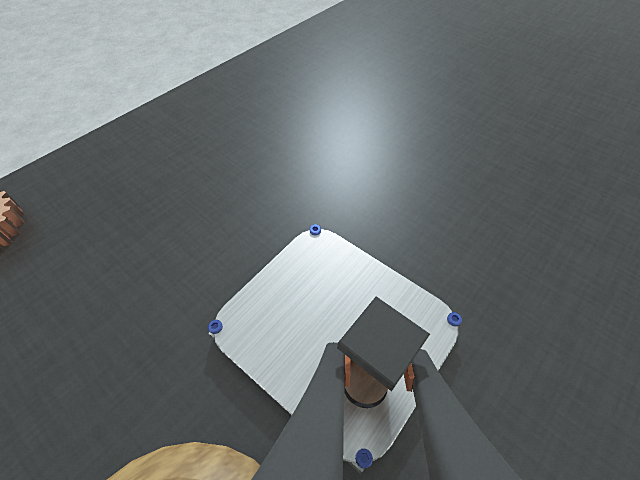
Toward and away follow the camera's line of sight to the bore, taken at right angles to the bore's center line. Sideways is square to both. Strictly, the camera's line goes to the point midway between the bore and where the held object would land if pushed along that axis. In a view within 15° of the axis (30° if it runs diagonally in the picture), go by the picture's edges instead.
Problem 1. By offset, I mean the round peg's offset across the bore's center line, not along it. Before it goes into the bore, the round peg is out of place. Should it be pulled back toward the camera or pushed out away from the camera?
Pulled back

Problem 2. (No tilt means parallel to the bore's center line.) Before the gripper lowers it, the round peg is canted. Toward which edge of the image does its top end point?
Right
